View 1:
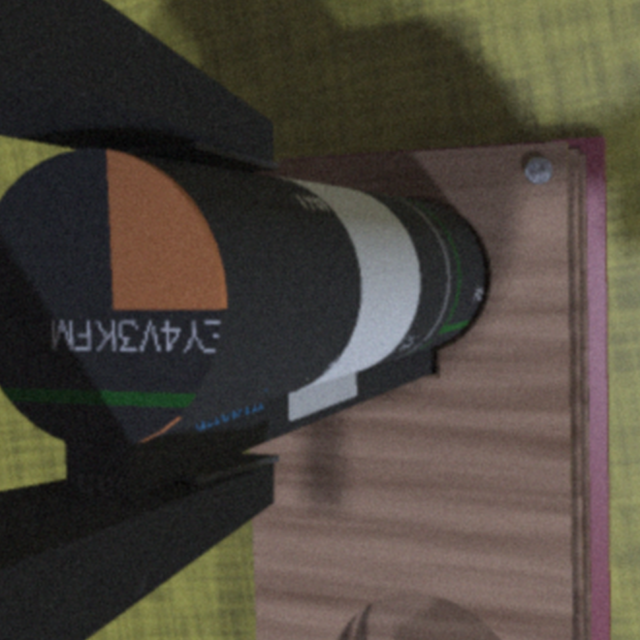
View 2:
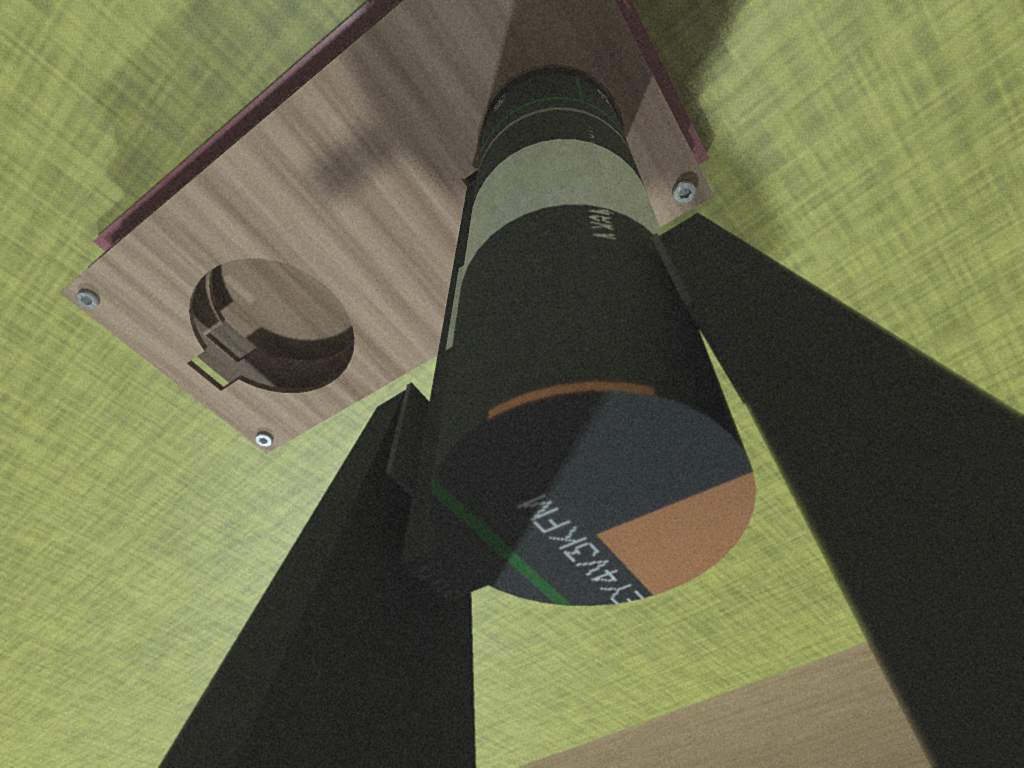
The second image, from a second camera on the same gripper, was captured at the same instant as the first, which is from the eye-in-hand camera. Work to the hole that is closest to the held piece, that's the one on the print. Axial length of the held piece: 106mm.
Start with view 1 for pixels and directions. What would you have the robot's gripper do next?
It's lined up and straight, so guide it straight in.
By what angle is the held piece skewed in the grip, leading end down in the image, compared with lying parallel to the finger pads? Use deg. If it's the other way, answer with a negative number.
-4
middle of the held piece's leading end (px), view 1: (410, 274)
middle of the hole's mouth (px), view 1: (414, 275)
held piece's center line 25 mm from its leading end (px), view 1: (368, 278)
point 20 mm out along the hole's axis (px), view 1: (382, 277)
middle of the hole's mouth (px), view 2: (550, 144)
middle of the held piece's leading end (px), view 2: (551, 148)
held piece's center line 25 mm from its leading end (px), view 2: (556, 192)
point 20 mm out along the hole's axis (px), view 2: (554, 177)
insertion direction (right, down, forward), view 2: [0.01, -0.62, 0.78]
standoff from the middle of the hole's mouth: 0.0028 m
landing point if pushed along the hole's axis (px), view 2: (551, 144)
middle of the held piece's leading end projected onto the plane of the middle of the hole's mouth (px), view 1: (415, 274)
